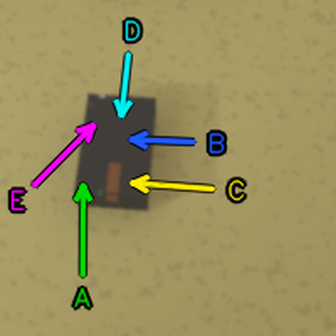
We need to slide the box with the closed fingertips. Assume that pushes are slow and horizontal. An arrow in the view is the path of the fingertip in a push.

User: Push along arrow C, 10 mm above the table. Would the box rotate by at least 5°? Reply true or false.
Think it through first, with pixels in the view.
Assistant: The push goes from (212, 188) to (133, 183).
In the view, it goes mostly left.
The center of mass is at (117, 151).
The push's line passes below the center of mass.
Pushing left, below the center of mass, turns it clockwise.
Answer: true
